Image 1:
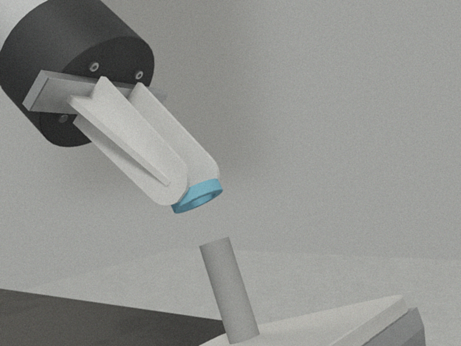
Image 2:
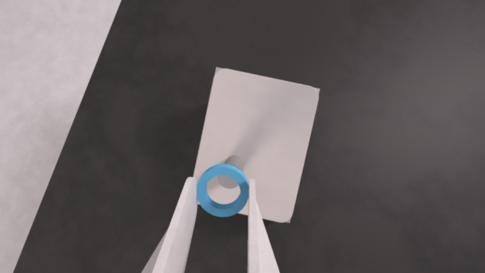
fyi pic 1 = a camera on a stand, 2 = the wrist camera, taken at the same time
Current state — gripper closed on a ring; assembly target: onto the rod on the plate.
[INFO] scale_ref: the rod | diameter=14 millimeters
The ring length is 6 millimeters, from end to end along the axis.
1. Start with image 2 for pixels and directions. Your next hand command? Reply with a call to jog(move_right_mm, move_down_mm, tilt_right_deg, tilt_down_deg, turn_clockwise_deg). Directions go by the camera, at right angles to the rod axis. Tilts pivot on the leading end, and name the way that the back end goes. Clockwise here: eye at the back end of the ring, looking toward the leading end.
jog(1.3, -2.0, -1, -8, 0)
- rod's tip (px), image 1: [213, 241]
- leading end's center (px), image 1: [198, 201]
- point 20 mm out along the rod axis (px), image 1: [200, 199]
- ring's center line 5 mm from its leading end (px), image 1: [194, 192]
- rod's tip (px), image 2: [229, 176]
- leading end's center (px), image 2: [223, 188]
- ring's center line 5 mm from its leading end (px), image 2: [222, 192]
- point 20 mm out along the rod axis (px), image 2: [226, 184]
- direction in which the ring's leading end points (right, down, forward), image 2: [0.02, -0.18, 0.98]
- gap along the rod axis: 19.3 mm
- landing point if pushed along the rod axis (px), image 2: [227, 179]
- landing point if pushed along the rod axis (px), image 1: [211, 242]
